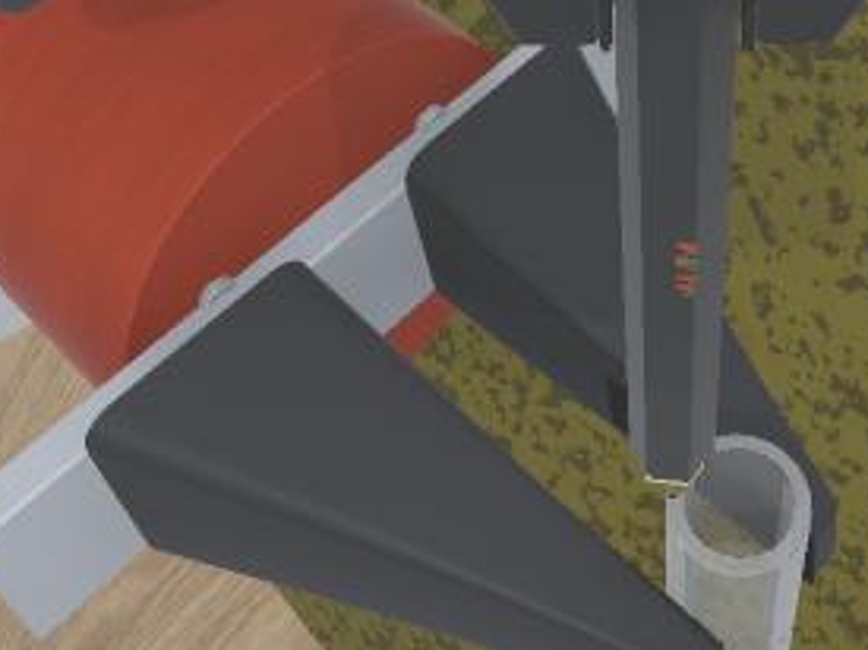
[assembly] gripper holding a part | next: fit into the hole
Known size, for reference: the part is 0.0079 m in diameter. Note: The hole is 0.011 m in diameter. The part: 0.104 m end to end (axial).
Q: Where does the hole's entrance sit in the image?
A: [739, 501]

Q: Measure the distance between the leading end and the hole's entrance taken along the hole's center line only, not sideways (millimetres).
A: 1.0 mm

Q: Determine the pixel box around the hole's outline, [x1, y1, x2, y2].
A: [683, 448, 795, 557]

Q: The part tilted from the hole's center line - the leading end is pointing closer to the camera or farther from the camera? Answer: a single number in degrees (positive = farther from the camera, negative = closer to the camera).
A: 0

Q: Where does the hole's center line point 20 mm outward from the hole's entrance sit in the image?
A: [747, 406]

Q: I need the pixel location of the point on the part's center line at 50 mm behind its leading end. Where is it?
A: [673, 209]

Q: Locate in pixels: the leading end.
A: [671, 495]

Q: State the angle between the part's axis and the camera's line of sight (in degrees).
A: 23°

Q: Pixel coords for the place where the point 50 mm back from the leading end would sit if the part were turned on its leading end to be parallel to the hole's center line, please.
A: [673, 209]

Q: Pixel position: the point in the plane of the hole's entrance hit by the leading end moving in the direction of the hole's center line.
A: [671, 499]

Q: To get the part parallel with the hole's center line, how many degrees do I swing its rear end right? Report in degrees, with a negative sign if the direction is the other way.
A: 0

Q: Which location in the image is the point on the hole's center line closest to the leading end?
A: [739, 497]
